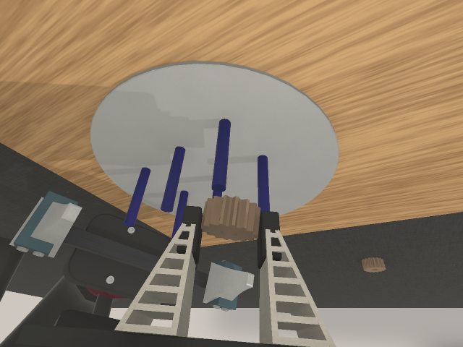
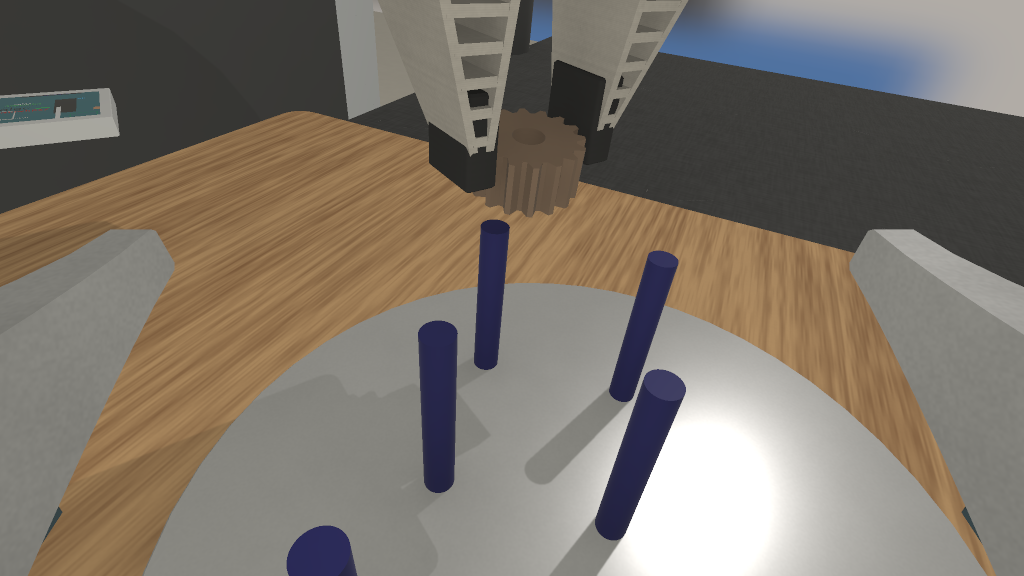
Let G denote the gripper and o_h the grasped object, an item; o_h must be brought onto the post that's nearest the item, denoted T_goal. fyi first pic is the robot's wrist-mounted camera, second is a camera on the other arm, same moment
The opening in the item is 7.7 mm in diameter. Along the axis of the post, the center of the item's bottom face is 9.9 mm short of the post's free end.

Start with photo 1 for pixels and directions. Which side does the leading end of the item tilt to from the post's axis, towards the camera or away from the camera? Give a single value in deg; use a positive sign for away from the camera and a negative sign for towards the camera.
-7.5
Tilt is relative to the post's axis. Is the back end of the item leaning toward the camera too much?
No
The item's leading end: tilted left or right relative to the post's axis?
Right
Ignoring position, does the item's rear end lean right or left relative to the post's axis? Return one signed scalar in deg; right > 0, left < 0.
-4.4
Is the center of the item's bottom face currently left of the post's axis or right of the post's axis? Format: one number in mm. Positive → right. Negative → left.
7.6
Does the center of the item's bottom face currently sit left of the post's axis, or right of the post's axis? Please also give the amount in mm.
7.6 mm right
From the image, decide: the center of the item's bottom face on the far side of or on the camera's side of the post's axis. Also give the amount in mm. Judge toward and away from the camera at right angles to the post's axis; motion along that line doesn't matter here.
0.4 mm to the camera's side
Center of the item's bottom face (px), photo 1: [232, 206]
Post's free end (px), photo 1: [218, 188]
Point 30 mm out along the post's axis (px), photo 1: [212, 247]
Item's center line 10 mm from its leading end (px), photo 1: [229, 227]
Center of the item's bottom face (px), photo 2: [522, 183]
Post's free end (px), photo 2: [495, 226]
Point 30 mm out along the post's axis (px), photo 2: [503, 104]
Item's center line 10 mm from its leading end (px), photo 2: [527, 147]
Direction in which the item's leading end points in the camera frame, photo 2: [-0.09, 0.70, 0.71]
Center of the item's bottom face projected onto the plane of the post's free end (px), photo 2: [519, 219]
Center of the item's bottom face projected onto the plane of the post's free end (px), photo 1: [233, 189]
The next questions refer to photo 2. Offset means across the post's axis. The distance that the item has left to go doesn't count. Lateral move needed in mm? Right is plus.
-5.9 mm
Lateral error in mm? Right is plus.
5.9 mm
